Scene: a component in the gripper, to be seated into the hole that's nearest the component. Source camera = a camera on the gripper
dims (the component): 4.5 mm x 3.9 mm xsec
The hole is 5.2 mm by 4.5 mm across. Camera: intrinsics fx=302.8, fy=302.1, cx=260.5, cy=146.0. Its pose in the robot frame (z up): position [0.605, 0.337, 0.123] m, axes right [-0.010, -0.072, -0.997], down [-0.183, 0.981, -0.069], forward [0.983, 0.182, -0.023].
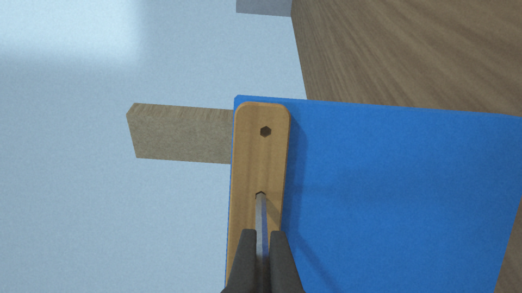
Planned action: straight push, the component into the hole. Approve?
Yes. It's lined up and straight, so guide it straight in.
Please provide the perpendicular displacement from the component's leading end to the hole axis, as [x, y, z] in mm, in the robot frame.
[0.0, 0.2, 0.0]
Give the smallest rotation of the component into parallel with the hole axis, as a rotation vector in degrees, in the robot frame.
[0, 0, 0]
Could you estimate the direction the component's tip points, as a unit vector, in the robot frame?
[1.00, -0.05, 0.00]
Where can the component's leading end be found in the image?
(260, 197)
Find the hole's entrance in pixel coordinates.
(260, 196)
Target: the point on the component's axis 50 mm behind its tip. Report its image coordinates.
(261, 272)
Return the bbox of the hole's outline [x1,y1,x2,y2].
[255, 191, 266, 201]
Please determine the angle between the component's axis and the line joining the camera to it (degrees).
23°
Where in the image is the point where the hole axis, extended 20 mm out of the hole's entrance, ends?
(261, 217)
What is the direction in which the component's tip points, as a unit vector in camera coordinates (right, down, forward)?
[-0.01, -0.23, 0.97]
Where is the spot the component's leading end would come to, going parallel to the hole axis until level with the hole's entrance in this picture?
(260, 196)
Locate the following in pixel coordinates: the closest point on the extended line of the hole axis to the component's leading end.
(260, 197)
